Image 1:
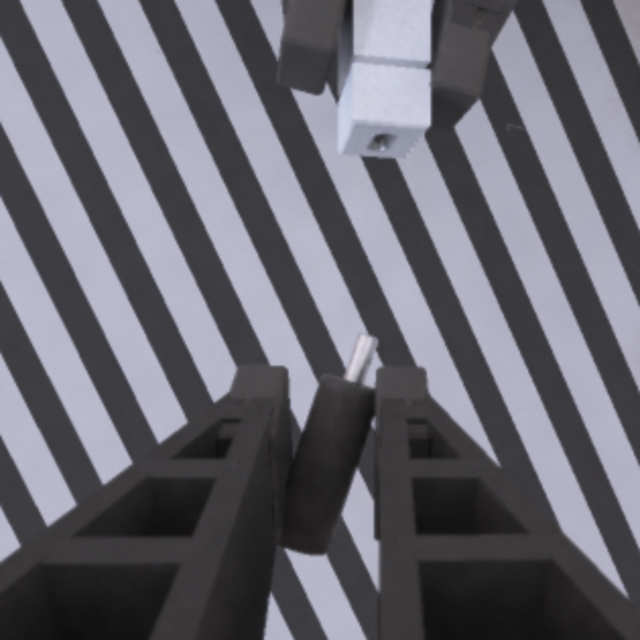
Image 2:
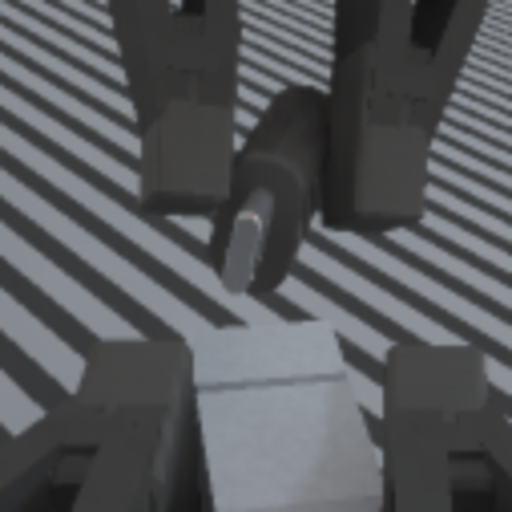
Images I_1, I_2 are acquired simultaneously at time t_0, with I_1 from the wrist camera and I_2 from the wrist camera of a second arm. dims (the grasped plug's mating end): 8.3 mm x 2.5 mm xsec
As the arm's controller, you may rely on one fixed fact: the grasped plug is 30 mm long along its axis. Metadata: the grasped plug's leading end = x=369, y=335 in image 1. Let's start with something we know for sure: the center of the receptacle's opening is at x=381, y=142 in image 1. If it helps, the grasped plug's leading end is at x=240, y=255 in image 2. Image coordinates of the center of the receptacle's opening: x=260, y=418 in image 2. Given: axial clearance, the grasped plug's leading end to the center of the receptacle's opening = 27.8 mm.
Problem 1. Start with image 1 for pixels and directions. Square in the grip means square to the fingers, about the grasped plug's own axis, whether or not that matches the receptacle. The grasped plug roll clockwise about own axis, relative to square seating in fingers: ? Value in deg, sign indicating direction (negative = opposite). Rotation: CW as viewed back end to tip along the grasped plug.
-4
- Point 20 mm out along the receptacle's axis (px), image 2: x=232, y=295
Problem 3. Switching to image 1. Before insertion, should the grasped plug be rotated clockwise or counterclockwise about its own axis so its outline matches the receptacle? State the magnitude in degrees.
Clockwise, 14 degrees
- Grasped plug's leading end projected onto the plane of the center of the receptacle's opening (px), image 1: x=370, y=141
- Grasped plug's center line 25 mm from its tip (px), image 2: x=289, y=164
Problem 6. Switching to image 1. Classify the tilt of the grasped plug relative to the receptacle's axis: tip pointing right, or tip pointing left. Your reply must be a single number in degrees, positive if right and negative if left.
18
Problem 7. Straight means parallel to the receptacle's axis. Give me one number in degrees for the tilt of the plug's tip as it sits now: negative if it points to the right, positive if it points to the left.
-18°
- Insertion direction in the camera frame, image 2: [0.22, 0.47, -0.85]
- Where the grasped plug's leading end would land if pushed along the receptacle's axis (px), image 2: x=281, y=416
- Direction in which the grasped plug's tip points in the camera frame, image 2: [-0.09, 0.42, -0.90]
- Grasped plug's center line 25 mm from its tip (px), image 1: x=312, y=505
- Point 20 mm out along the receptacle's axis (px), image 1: x=380, y=281
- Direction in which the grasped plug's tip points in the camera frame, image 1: [0.31, -0.95, 0.05]
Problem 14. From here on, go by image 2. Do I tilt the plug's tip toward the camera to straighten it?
No.
